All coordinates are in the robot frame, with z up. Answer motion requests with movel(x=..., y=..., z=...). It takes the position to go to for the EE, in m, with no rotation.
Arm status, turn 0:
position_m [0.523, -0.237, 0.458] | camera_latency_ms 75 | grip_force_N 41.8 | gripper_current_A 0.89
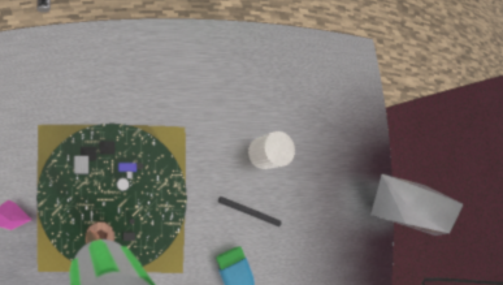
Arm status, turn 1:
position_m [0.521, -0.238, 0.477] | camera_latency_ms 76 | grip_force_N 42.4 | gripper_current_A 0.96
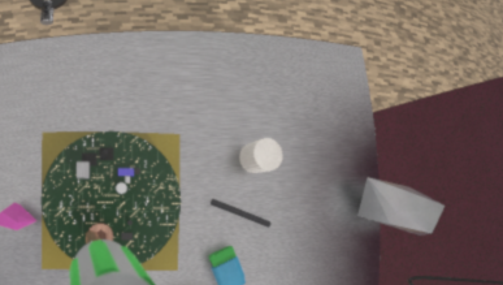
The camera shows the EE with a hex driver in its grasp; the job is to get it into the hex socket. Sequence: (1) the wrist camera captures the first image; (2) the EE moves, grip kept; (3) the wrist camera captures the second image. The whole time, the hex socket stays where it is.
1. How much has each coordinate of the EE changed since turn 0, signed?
[-0.002, -0.001, 0.019]
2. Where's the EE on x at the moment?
0.521 m
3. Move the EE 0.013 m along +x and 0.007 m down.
movel(x=0.534, y=-0.238, z=0.470)
